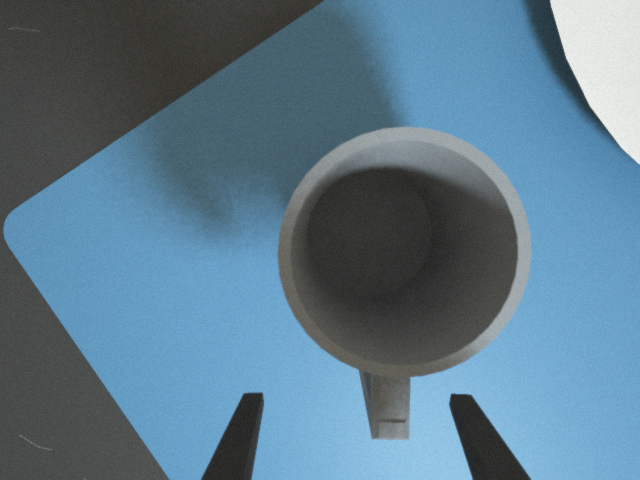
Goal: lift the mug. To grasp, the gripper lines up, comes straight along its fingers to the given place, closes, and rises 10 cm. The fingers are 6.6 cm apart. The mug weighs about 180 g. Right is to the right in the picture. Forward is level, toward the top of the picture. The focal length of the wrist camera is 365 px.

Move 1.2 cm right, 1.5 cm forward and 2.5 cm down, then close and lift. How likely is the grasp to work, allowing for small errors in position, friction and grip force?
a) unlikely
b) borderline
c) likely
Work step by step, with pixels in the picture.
Open fingertips: [302, 332] and [461, 333]
Their height above the table: 3.5 cm
Way in: clear.
The fingers overlap it by 4.2 cm from their tips.
Width at the pads: 1.1 cm
Once gripped, the pads press on it head-on.
Weight: about 180 g
Center of mass: [378, 256]
The pads can hold that.
Answer: c

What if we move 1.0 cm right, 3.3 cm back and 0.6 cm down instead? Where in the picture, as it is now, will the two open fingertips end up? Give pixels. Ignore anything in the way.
[294, 473] and [469, 475]

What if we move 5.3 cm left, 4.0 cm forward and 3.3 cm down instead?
[155, 271] and [305, 271]
